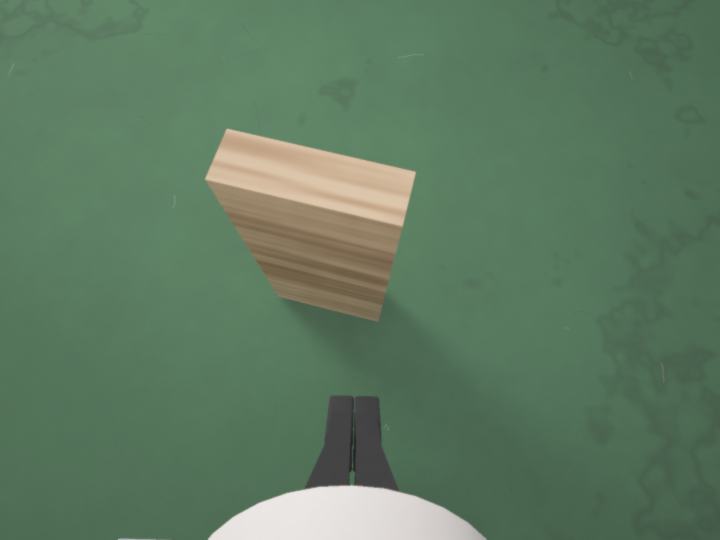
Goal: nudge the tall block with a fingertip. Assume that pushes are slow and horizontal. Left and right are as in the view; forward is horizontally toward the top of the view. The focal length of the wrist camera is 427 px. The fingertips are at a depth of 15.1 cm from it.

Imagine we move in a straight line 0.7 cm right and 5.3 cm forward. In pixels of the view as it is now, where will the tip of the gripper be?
(373, 270)

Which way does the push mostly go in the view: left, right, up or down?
up

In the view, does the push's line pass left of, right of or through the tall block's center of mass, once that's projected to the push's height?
Right of it

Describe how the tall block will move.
It slides, and turns counterclockwise by about 50° (seen from above).

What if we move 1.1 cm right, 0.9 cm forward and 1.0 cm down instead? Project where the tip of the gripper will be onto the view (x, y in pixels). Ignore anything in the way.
(384, 388)
